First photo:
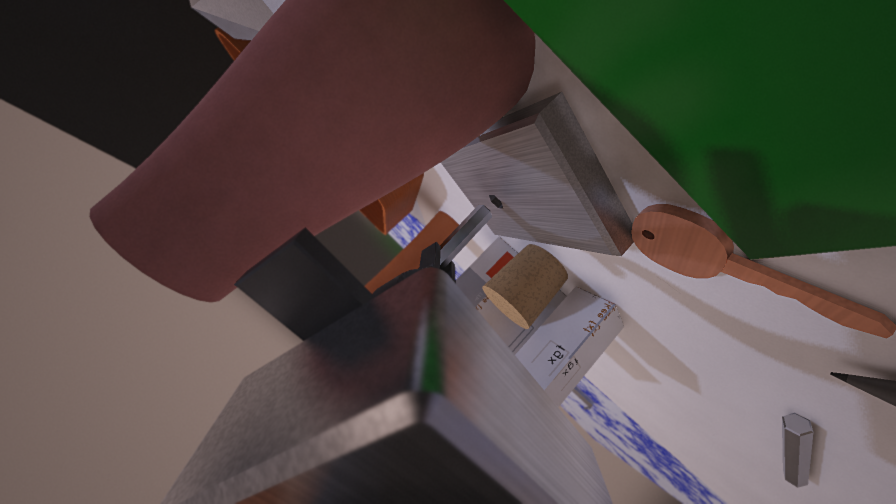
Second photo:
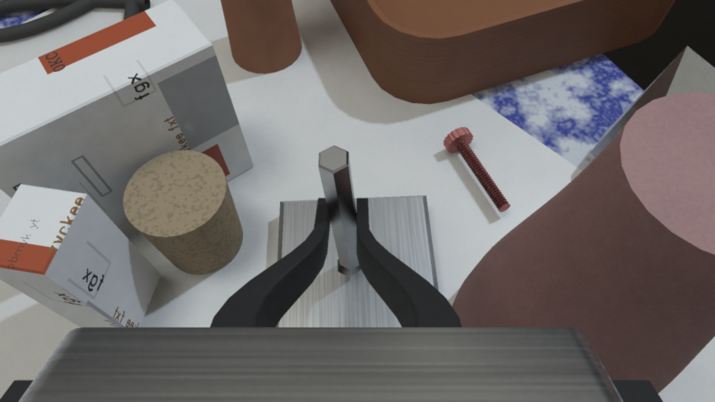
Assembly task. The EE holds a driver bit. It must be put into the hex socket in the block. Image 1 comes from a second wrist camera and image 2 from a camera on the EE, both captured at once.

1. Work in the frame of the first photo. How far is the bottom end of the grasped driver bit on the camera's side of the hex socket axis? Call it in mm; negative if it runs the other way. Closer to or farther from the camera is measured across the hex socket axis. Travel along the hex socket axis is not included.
1
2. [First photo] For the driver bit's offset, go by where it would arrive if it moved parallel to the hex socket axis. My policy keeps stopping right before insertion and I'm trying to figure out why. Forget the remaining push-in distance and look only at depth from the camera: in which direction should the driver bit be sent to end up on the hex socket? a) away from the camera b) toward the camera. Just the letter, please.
a
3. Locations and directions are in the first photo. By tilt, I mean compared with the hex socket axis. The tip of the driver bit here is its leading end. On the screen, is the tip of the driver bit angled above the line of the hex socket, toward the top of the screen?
Yes
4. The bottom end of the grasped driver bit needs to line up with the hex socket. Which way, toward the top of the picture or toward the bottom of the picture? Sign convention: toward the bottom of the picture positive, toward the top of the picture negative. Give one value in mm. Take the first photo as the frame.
0
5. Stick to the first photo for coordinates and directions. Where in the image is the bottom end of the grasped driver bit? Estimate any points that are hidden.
(485, 210)
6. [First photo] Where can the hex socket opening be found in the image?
(496, 201)
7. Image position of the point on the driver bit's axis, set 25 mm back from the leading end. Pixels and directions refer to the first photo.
(447, 250)
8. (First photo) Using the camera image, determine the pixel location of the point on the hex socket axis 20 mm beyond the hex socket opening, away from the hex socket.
(465, 231)
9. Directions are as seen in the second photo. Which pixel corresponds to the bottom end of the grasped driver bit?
(350, 259)
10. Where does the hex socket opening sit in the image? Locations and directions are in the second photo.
(348, 265)
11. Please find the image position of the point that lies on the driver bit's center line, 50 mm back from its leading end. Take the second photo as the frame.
(336, 176)
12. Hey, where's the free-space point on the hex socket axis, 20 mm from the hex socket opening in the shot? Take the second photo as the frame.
(346, 239)
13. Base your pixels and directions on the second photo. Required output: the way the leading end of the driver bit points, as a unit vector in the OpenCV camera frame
[0.06, 0.51, 0.86]
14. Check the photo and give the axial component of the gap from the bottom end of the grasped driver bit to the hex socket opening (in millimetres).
7 mm
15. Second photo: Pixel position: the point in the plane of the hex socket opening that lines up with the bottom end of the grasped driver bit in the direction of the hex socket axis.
(351, 267)
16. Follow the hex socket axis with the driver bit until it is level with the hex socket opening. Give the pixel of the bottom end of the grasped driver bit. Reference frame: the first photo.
(495, 200)
